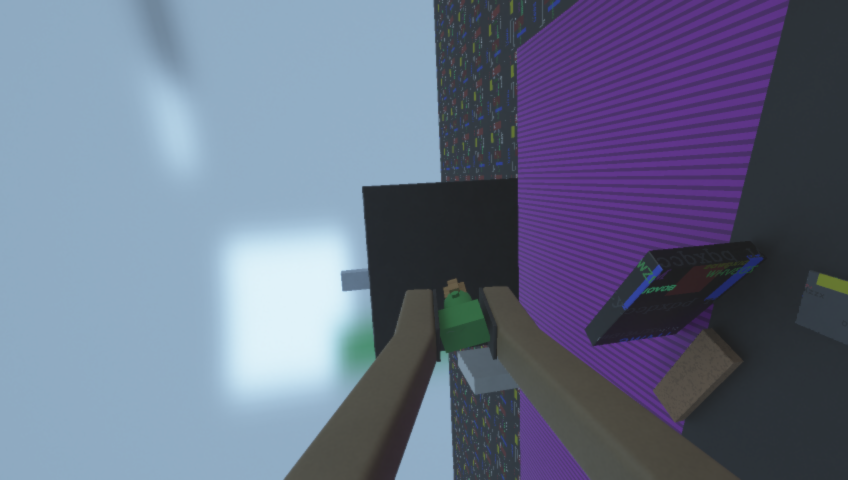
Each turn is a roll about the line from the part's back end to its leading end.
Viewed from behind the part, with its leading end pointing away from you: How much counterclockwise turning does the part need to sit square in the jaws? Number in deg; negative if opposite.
-15

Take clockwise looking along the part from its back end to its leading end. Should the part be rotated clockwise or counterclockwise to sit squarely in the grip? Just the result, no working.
clockwise

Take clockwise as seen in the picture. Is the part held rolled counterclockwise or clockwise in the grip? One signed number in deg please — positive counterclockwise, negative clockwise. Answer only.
15
